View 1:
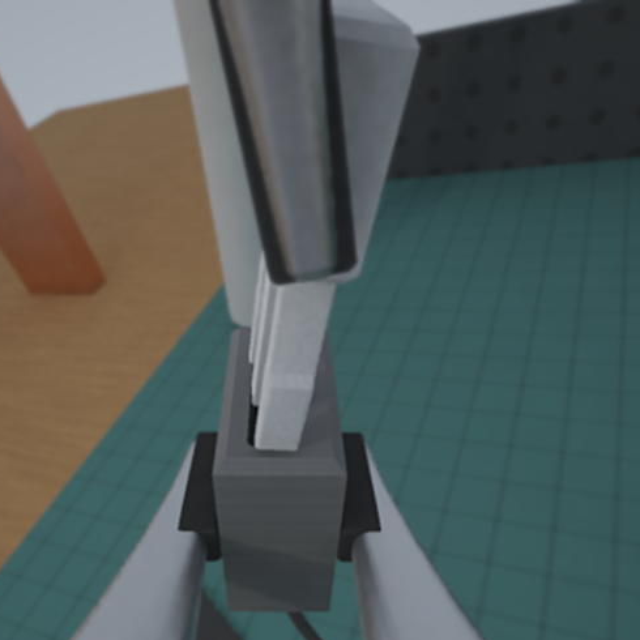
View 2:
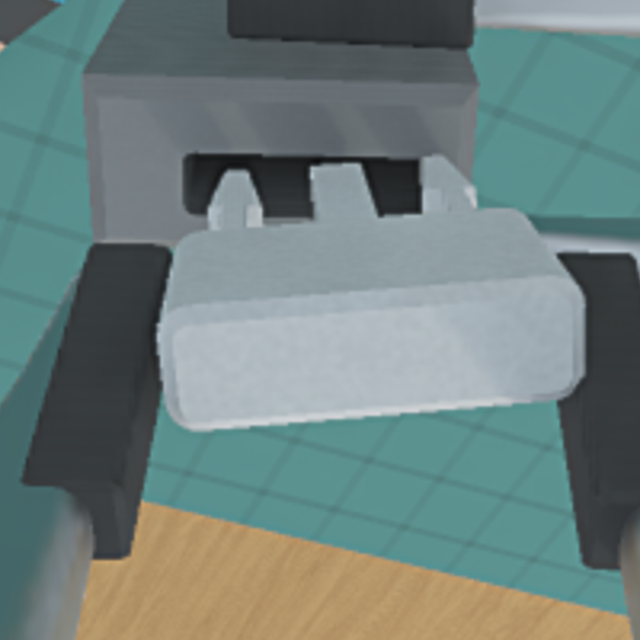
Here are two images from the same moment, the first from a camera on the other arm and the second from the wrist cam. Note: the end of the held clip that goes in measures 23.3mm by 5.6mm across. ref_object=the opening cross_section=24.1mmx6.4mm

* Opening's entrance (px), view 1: (271,393)
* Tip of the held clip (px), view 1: (271,398)
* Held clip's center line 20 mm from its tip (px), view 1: (293,266)
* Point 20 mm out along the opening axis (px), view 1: (270,260)
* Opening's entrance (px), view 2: (308,187)
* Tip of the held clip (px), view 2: (336,192)
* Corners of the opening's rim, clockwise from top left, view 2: (181,152), (435,158), (431,221), (183,215)
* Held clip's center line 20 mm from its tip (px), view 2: (350,252)
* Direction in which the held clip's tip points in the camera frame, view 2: [-0.07, -0.35, 0.93]
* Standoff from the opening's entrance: 1 mm
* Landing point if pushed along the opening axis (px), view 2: (336,188)
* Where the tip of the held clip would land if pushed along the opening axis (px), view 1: (271,404)
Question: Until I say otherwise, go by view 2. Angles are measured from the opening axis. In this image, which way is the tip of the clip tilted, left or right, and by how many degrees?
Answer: Left, 3 degrees
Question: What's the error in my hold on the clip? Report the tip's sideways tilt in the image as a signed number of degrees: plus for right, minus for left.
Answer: -3°
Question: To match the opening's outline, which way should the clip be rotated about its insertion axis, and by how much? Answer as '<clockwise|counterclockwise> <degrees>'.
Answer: clockwise 5
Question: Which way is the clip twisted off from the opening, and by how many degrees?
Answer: Counterclockwise, 5°
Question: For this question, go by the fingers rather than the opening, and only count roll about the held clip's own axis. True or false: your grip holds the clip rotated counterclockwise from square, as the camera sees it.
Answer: True
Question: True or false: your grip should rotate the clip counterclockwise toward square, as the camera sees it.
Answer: False
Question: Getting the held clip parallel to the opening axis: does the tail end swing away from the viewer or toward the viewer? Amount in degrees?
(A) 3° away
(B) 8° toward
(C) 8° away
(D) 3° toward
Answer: C
